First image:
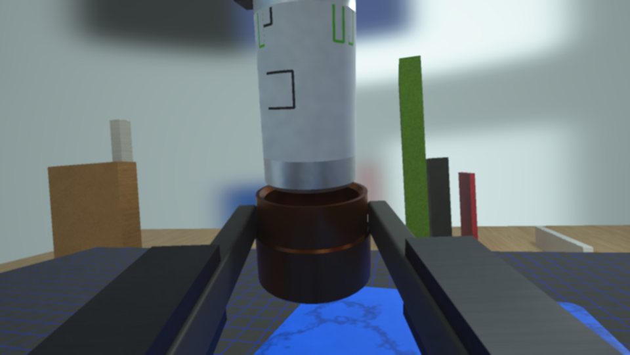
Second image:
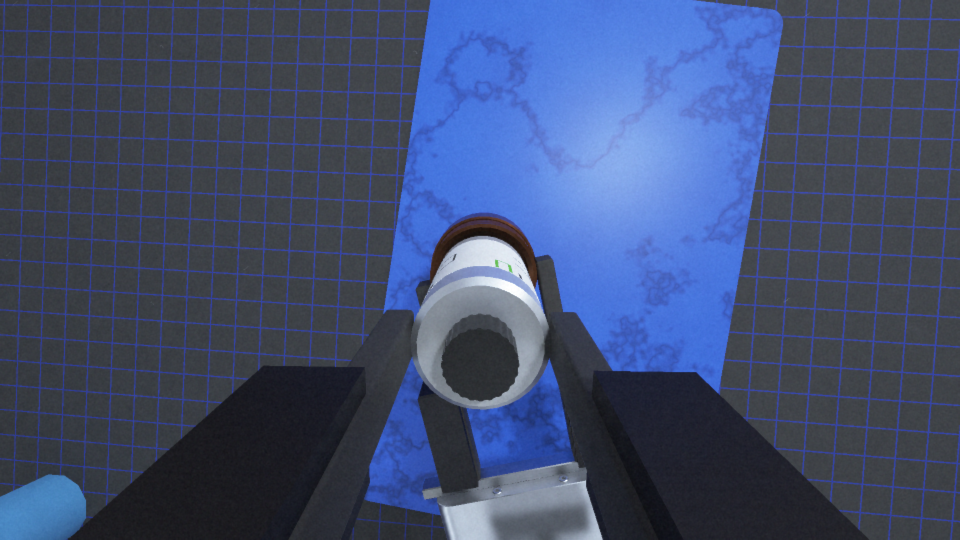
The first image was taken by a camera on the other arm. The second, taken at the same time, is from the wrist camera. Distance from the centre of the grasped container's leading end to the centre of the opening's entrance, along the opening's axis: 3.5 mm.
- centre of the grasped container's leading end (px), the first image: [310, 182]
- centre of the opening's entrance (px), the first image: [311, 190]
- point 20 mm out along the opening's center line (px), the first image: [310, 144]
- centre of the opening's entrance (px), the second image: [483, 277]
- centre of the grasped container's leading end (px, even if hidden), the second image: [482, 278]
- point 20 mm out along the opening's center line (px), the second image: [483, 288]
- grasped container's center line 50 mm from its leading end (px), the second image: [481, 312]
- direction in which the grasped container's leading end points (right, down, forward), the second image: [0.01, -0.21, 0.98]
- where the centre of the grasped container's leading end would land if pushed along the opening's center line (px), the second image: [482, 277]
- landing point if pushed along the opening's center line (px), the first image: [310, 190]
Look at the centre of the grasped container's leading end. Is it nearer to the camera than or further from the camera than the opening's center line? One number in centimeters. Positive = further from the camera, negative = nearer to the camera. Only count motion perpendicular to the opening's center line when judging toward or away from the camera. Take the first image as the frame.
0.0
